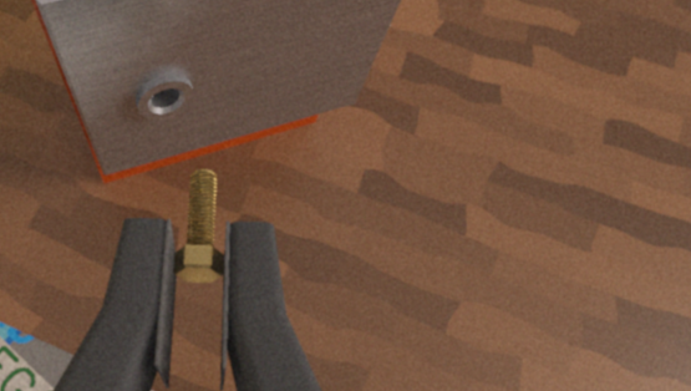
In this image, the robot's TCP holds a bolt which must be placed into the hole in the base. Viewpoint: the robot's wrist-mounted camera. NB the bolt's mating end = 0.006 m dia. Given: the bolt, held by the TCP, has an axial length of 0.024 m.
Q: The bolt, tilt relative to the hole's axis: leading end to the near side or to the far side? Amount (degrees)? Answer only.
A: far side, 8°

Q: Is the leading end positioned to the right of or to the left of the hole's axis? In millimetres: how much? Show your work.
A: Leading end at [203, 175], hole at [166, 101]
Gap along the axis ≈ 23.2 mm
Pushed straight in, it lands at [173, 95]
Its miss has a component of 8.5 px right
Scale that way ≈ 4.11 px/mm
Offset = 8.5 / 4.11 = 2.1 mm
So: right, 2.1 mm

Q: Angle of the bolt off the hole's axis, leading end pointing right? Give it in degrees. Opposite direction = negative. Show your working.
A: Leading end at [203, 175]
20 mm back along its center line: [199, 257]
If it were straight, that would be at [233, 255]
The difference has a component of 32.3 px left
At about 4.76 px/mm, that's 32.3 / 4.76 = 6.8 mm
Its rear end leans asin(6.8 / 20) = 20° that way, so its leading end points right
So: 20

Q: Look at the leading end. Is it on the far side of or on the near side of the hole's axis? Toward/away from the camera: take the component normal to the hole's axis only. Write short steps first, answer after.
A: Leading end at [203, 175], hole at [166, 101]
Gap along the axis ≈ 23.2 mm
Pushed straight in, it lands at [173, 95]
Its miss has a component of 3.4 px to the near side
Scale that way ≈ 2.47 px/mm
Offset = 3.4 / 2.47 = 1.4 mm
So: near side
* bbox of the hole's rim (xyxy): [151, 91, 180, 111]
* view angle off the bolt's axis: 58°
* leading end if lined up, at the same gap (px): [195, 181]
